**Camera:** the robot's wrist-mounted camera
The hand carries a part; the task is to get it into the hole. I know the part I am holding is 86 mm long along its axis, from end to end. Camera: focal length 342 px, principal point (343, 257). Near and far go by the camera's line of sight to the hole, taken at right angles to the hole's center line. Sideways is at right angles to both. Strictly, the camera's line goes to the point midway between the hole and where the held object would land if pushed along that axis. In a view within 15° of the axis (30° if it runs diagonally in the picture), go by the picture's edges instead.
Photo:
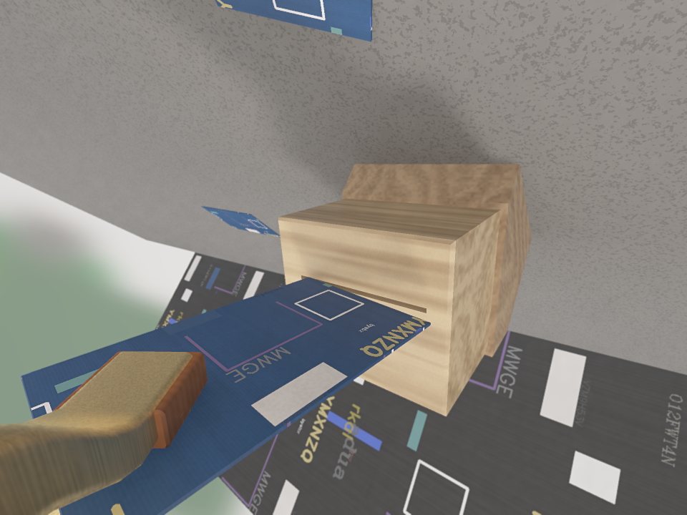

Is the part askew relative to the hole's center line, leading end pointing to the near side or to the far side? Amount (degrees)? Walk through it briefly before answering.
If it were straight, the part would be seen about 43° from end-on
It's seen about 45° from end-on
Its tail end leans 45 - 43 = 2° to the far side, so its leading end points to the near side
Answer: Near side, 2°
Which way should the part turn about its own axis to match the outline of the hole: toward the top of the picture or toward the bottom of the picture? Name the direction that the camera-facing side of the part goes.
Up
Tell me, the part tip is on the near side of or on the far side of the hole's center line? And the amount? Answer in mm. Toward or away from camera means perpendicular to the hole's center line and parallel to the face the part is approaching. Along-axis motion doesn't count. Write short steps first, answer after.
Leading end at (361, 297), hole at (355, 291)
Gap along the axis ≈ 2.5 mm
Pushed straight in, it lands at (365, 294)
Its miss has a component of 6.7 px to the near side
Scale that way ≈ 2.04 px/mm
Offset = 6.7 / 2.04 = 3.3 mm
Answer: Near side, 3.3 mm
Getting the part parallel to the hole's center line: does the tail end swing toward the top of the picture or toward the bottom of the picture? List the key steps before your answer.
Leading end at (361, 297)
50 mm back along its center line: (230, 358)
If it were straight, that would be at (242, 375)
The difference has a component of 21.0 px toward the top of the picture
At about 4.13 px/mm, that's 21.0 / 4.13 = 5.1 mm
Its tail end leans asin(5.1 / 50) = 6° that way, so its leading end points toward the bottom of the picture
Answer: Down
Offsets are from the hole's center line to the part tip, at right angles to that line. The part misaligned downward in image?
Yes
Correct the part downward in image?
No
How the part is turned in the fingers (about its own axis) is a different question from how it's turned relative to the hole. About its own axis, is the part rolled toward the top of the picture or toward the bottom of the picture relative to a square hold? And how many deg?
0°
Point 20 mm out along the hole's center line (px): (318, 314)
